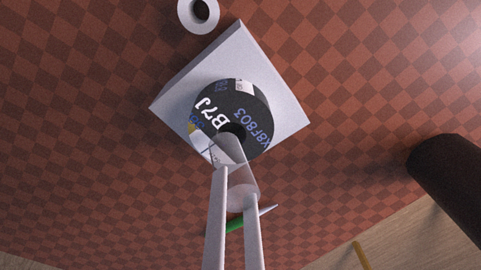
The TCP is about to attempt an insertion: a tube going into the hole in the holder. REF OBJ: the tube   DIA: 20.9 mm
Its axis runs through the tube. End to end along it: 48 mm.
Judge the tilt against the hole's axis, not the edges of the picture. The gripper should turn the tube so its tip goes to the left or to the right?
So the tip goes to the right.

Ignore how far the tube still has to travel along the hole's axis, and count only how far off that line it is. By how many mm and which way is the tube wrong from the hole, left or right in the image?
5.3 mm left
